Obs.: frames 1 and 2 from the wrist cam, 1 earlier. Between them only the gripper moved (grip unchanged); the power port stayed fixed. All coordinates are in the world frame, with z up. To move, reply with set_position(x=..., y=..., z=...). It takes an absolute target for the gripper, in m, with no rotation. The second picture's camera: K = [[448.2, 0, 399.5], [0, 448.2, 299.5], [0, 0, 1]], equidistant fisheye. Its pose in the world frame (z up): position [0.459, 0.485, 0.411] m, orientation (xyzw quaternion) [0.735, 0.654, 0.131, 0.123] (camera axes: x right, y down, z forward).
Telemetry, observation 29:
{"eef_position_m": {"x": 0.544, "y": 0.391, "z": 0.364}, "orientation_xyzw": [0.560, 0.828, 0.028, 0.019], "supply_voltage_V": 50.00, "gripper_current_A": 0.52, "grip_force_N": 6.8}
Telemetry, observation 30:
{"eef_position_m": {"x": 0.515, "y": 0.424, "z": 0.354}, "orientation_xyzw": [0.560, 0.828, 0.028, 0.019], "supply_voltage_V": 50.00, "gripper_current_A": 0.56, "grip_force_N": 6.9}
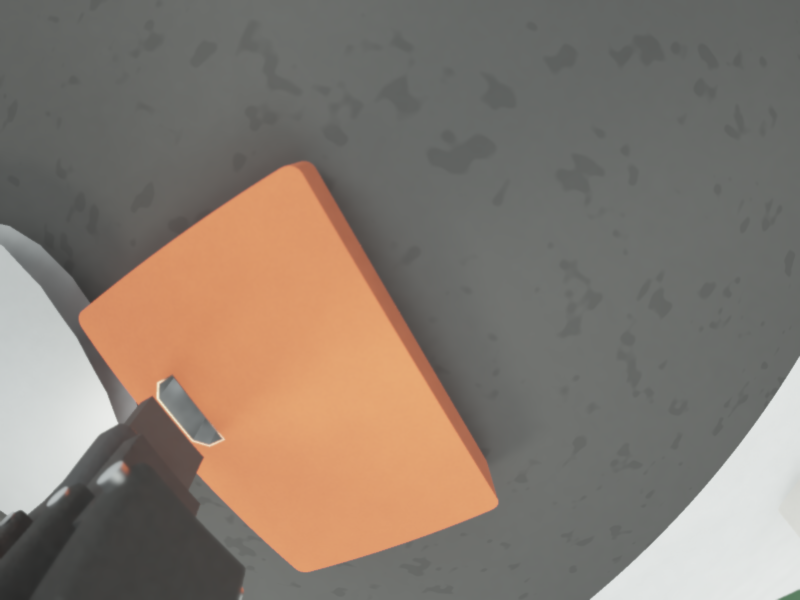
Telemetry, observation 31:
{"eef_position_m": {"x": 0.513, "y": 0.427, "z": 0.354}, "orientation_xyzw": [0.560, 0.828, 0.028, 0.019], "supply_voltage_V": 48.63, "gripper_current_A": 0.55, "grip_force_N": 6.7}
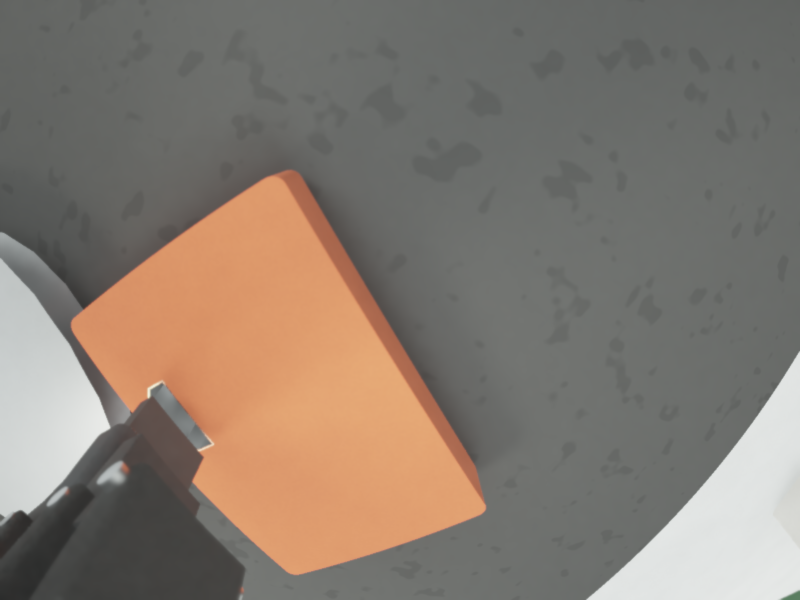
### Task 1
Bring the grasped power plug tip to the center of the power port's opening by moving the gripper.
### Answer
set_position(x=0.513, y=0.427, z=0.349)
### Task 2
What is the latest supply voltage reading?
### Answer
48.63 V
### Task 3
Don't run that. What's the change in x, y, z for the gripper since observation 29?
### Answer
{"x": -0.031, "y": 0.036, "z": -0.010}
